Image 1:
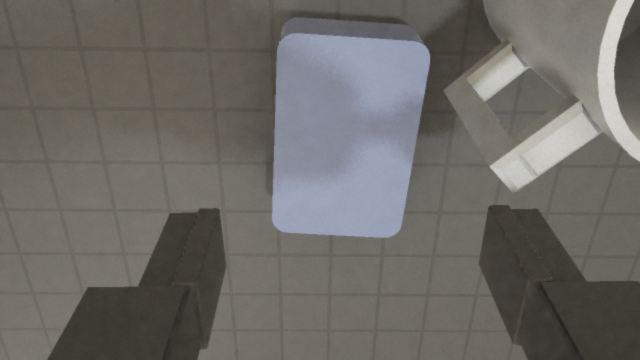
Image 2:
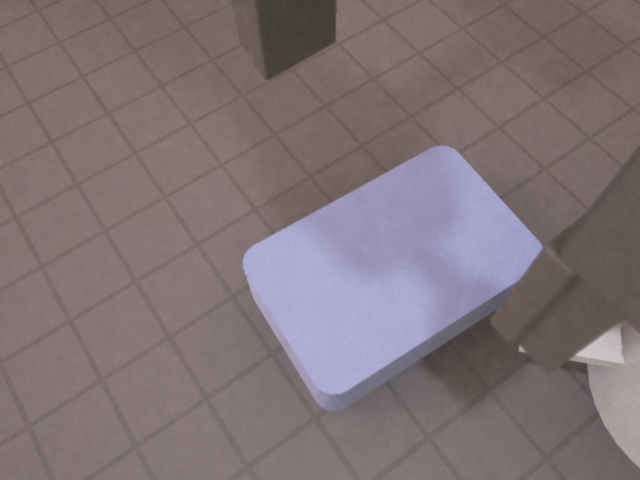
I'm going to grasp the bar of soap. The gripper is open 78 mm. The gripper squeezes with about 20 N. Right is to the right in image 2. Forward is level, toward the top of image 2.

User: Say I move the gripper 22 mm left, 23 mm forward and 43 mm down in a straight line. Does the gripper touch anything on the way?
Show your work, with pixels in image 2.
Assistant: Path of the gripper's tip: (402, 163) to (312, 182)
Height above the table: 79 mm to 37 mm
Nothing is in the way.
Answer: No.
